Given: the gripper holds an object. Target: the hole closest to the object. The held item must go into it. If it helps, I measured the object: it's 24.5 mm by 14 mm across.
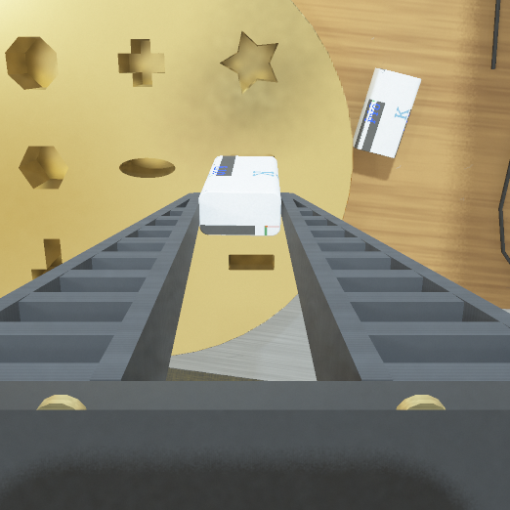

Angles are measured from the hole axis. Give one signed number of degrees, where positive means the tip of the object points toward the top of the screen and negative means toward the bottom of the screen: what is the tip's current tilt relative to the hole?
2.0

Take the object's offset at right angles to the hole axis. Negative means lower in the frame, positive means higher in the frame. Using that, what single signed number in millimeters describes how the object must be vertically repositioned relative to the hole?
-15.6 mm

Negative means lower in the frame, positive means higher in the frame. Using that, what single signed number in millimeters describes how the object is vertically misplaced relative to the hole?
+15.6 mm

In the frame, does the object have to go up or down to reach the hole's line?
It has to go down in the frame.

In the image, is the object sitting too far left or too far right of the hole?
Left

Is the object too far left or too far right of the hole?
left

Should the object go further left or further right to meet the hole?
right

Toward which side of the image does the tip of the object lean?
Right

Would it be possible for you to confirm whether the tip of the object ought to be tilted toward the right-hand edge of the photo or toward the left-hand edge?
It ought to be tilted toward the left-hand edge.

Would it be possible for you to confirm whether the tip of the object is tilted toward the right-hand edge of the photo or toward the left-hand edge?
It is tilted toward the right-hand edge.
